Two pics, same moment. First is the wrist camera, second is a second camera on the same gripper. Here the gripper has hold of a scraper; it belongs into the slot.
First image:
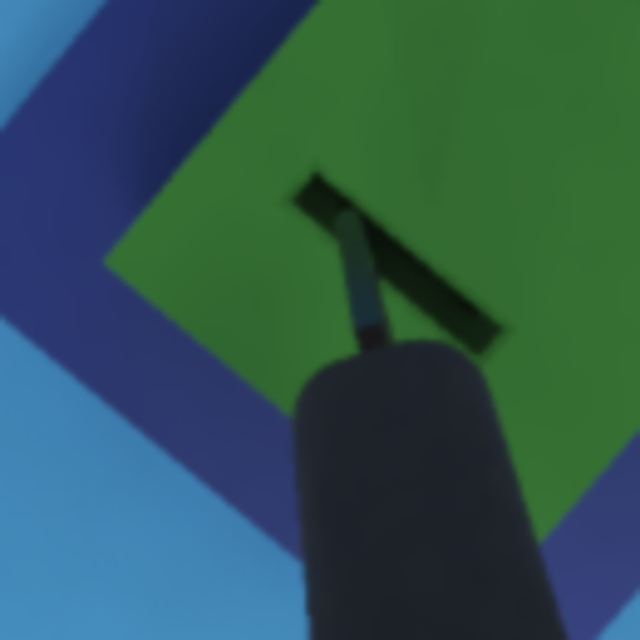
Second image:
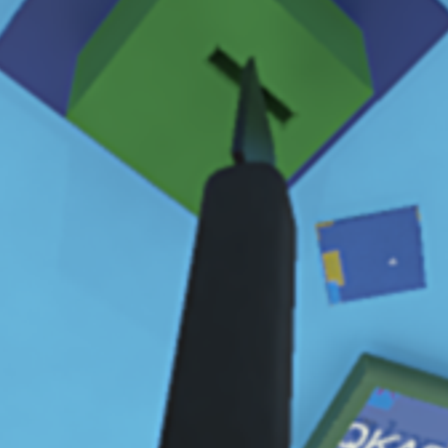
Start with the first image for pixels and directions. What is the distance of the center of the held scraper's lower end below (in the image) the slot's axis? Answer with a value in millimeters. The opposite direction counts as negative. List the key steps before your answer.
Tip at (374, 308), slot at (397, 266)
Gap along the axis ≈ 8.7 mm
Pushed straight in, it lands at (377, 293)
Its miss has a component of 26.9 px down in the image
Scale that way ≈ 12.76 px/mm
Offset = 26.9 / 12.76 = 2.1 mm
So: 2.1
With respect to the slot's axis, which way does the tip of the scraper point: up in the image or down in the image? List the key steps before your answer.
Tip at (374, 308)
50 mm back along its center line: (412, 500)
If it were straight, that would be at (358, 425)
The difference has a component of 76.3 px down in the image
At about 16.27 px/mm, that's 76.3 / 16.27 = 4.7 mm
Its tail end leans asin(4.7 / 50) = 5° that way, so its tip points up in the image
So: up
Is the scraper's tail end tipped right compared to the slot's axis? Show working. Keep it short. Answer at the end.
Tip at (374, 308)
50 mm back along its center line: (412, 500)
If it were straight, that would be at (358, 425)
The difference has a component of 53.8 px right
At about 16.57 px/mm, that's 53.8 / 16.57 = 3.2 mm
Its tail end leans asin(3.2 / 50) = 4° that way, so its tip points left
So: yes
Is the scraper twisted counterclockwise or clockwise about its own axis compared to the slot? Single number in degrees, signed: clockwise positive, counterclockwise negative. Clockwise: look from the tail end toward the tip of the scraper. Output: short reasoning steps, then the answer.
Across its tip, its midline runs from (368, 310) to (380, 307)
Matched to the slot, that would run from (370, 313) to (378, 304)
So it's rolled about 35° clockwise
So: 35
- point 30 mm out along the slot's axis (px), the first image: (391, 322)
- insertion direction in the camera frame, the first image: [-0.01, -0.18, 0.98]
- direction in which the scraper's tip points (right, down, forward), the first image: [-0.07, -0.28, 0.96]
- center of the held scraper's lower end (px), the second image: (261, 101)
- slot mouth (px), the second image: (252, 89)
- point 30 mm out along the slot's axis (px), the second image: (254, 175)
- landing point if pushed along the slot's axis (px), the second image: (260, 78)
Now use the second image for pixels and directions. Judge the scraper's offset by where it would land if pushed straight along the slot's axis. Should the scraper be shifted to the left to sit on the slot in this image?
Yes
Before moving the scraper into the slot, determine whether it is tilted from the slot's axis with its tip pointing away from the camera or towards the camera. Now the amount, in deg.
away, 6°
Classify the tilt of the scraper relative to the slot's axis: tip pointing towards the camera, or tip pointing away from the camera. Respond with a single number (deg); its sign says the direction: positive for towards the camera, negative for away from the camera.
-6
